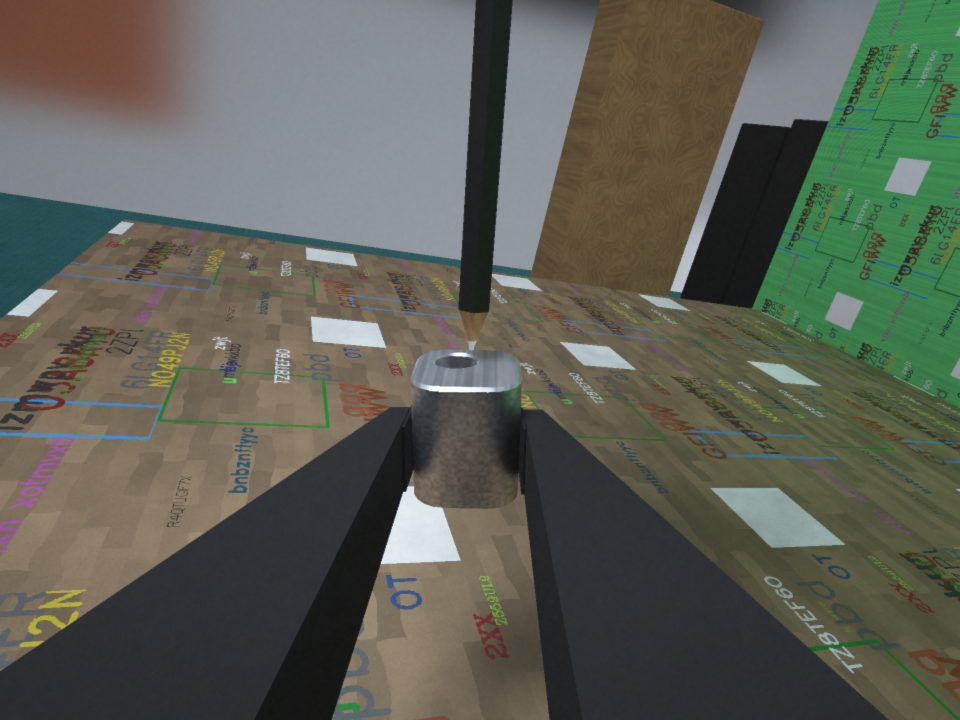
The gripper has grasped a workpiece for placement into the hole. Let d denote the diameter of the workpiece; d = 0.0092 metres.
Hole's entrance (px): (455, 360)
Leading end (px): (471, 349)
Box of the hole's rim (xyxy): [434, 353, 476, 367]
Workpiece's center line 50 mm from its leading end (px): (484, 152)
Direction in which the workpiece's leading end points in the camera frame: [-0.07, 0.94, 0.35]
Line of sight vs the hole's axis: 70 degrees
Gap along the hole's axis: 2.5 mm
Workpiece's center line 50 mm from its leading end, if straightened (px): (472, 151)
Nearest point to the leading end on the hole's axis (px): (455, 351)
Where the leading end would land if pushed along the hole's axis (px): (471, 358)
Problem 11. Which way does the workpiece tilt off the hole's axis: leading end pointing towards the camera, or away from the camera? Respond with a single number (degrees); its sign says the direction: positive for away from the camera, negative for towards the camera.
1
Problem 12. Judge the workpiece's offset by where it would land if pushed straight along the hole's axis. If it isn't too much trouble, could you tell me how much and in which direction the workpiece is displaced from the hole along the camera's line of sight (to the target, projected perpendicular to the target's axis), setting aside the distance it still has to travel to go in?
1.4 mm away from the camera
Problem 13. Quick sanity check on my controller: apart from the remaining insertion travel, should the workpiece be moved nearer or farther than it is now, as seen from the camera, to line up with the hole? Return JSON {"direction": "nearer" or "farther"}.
{"direction": "nearer"}
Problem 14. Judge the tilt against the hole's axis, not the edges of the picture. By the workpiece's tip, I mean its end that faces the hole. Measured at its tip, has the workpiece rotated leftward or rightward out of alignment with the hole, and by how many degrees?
Leftward, 3°
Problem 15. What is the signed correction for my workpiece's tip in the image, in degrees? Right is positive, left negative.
3°
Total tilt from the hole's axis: 3 degrees
